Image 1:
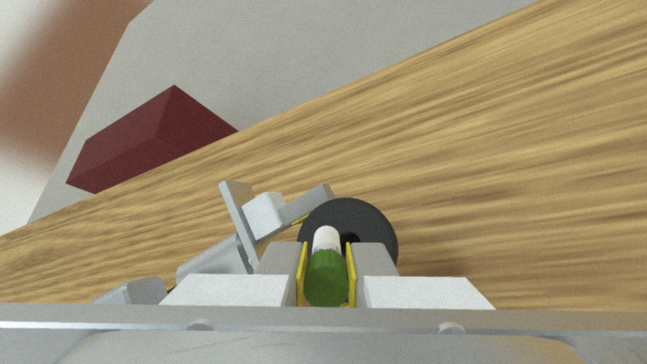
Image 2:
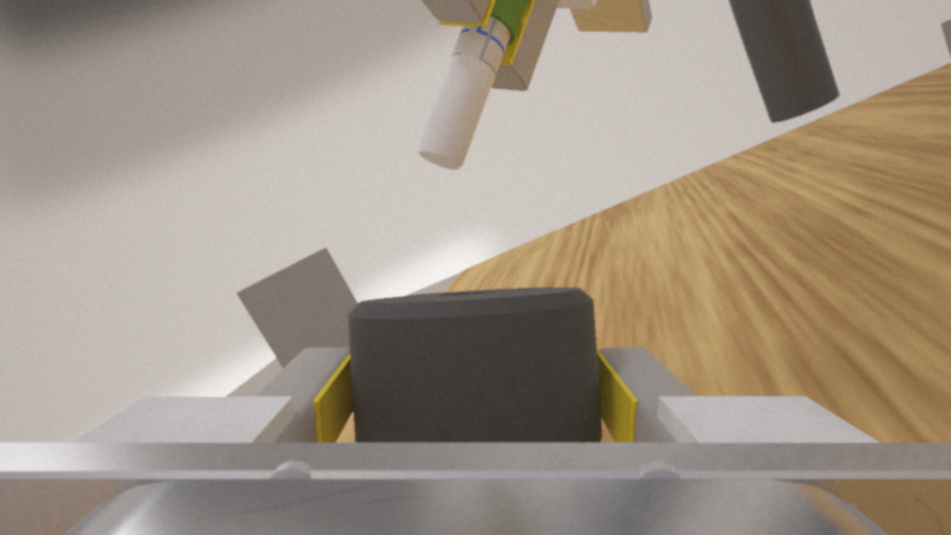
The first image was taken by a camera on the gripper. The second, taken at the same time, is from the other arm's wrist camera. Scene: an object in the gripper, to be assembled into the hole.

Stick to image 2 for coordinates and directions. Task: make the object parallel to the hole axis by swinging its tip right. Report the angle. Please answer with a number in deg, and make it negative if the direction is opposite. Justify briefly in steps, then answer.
Tip at [438, 160]
30 mm back along its center line: [488, 26]
If it were straight, that would be at [430, 13]
The difference has a component of 57.5 px right
At about 4.88 px/mm, that's 57.5 / 4.88 = 11.8 mm
Its back end leans asin(11.8 / 30) = 23° that way, so its tip points left
So: 23
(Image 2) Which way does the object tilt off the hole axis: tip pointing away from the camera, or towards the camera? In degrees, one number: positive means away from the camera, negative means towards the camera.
-2
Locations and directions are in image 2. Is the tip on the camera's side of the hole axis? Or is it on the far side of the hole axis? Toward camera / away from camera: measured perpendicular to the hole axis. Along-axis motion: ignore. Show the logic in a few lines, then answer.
Tip at [438, 160], hole at [467, 293]
Gap along the axis ≈ 27.3 mm
Pushed straight in, it lands at [446, 295]
Its miss has a component of 0.4 px towards the camera
Scale that way ≈ 0.2 px/mm
Offset = 0.4 / 0.2 = 2.0 mm
So: camera's side
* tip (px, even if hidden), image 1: [326, 237]
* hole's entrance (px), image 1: [348, 244]
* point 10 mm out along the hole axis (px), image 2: [464, 245]
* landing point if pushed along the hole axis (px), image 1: [340, 238]
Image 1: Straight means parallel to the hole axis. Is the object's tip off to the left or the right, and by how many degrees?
The left, 12°
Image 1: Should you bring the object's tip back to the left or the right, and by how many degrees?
The right, 12°
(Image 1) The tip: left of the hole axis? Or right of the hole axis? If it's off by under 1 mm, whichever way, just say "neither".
left
